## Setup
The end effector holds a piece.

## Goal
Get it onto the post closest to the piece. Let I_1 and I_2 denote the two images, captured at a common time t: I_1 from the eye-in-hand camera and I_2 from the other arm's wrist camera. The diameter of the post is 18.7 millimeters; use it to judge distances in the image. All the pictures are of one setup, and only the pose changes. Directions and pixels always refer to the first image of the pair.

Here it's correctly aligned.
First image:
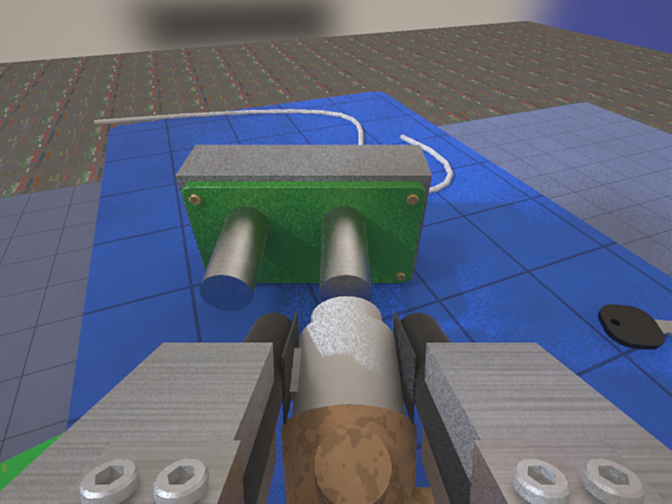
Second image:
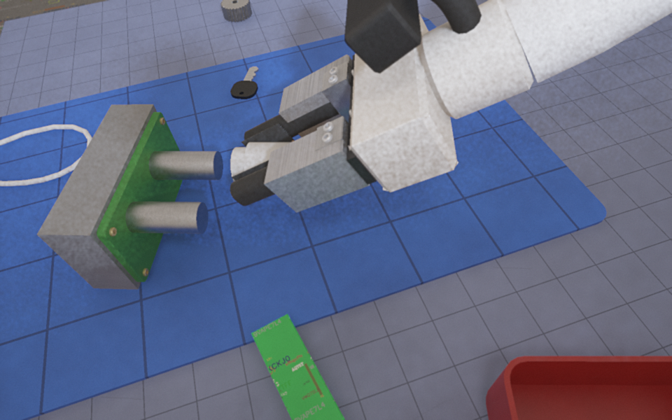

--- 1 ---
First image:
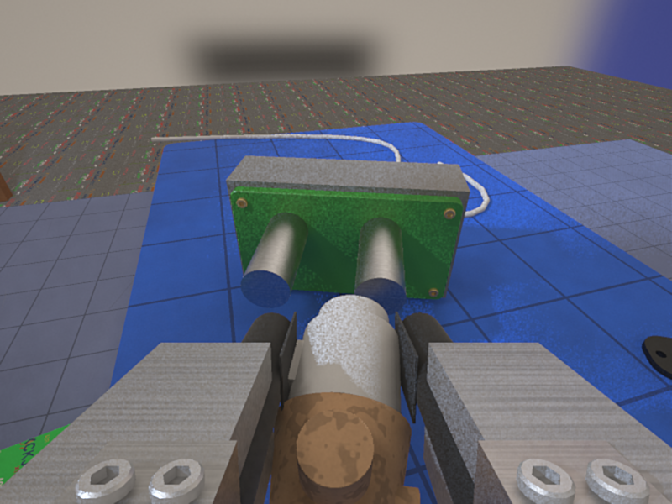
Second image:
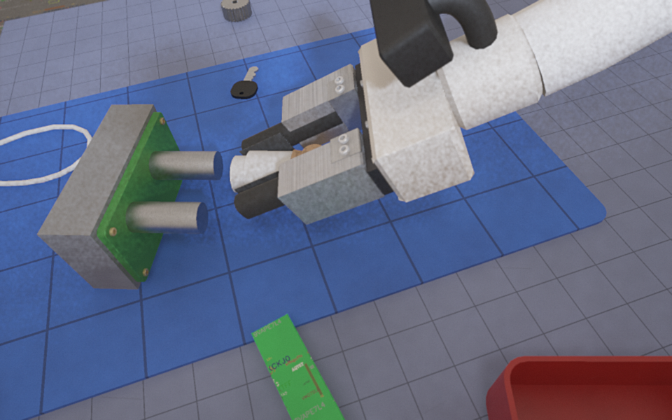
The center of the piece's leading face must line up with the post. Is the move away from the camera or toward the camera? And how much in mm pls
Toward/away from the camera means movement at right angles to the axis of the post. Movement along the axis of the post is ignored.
away, 1.5 mm
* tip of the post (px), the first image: (379, 297)
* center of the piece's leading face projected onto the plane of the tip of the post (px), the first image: (355, 293)
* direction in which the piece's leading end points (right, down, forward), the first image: [0.11, -0.58, 0.80]
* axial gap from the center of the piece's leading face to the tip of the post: 13.8 mm

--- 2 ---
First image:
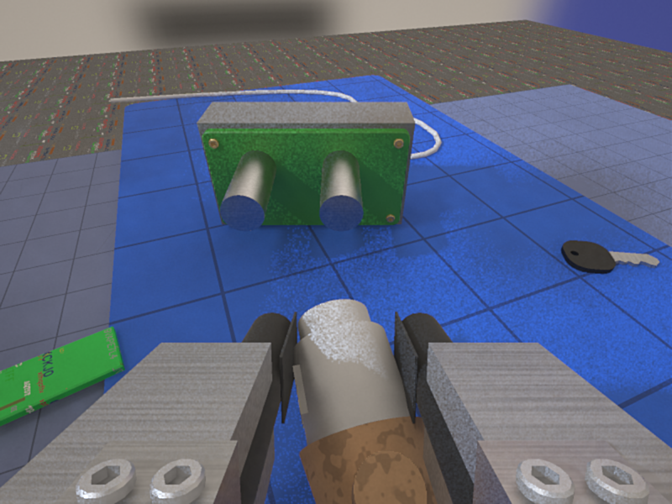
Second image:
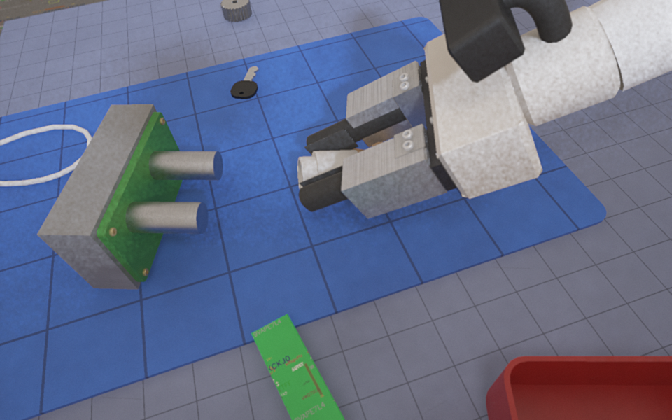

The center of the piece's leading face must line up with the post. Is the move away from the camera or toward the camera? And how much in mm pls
toward, 5.1 mm
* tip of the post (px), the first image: (341, 213)
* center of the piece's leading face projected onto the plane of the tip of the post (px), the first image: (333, 223)
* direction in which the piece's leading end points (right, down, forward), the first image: [-0.23, -0.76, 0.61]
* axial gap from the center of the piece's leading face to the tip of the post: 53.3 mm
